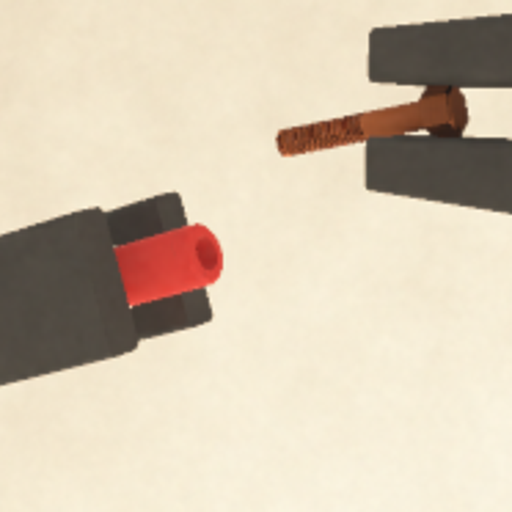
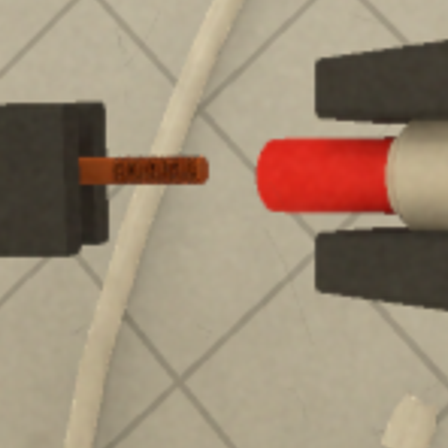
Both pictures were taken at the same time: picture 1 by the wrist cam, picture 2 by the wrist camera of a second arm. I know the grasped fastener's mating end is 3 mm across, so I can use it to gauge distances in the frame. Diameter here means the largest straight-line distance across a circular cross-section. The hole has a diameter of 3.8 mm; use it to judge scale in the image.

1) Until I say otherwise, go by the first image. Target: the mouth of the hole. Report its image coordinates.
(206, 253)

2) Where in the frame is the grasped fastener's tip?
(282, 143)

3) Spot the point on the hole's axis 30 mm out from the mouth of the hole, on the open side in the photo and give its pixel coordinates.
(460, 181)

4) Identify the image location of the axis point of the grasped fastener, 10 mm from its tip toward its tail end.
(369, 126)

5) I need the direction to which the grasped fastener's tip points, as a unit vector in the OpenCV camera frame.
[-0.86, 0.18, 0.48]

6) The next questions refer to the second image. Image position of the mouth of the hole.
(271, 175)

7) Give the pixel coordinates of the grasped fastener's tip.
(203, 170)

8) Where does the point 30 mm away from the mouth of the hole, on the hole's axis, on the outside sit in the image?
(9, 175)

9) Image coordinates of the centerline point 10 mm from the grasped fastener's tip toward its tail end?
(116, 170)

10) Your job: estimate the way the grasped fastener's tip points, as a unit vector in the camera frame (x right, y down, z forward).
[0.92, 0.00, -0.40]

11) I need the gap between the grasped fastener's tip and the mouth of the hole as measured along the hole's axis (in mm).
12 mm

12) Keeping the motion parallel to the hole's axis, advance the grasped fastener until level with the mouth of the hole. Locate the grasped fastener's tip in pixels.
(313, 170)

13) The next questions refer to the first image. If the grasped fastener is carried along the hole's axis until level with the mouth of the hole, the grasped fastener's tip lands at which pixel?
(188, 174)

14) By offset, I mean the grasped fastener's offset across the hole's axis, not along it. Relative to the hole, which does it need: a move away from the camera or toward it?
toward

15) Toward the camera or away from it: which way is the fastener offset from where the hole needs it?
Away

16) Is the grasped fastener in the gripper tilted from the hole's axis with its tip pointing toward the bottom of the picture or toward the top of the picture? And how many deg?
Up, 6°

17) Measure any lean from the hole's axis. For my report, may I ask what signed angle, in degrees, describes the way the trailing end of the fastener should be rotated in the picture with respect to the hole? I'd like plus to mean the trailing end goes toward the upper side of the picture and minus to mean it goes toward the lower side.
+6°
